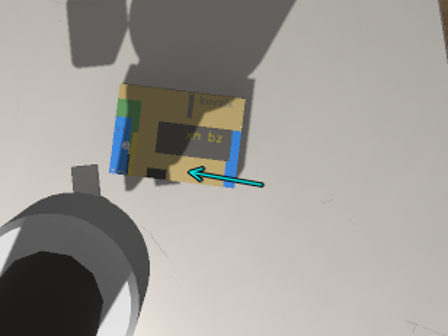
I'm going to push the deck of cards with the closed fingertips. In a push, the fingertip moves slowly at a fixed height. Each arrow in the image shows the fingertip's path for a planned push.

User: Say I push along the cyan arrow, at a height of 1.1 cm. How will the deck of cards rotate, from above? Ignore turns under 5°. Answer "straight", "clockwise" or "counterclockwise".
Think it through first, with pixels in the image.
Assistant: The push goes from (261, 184) to (190, 172).
In the image, it goes mostly left.
The center of mass is at (177, 135).
The push's line passes below the center of mass.
Pushing left, below the center of mass, turns it clockwise.
Answer: clockwise
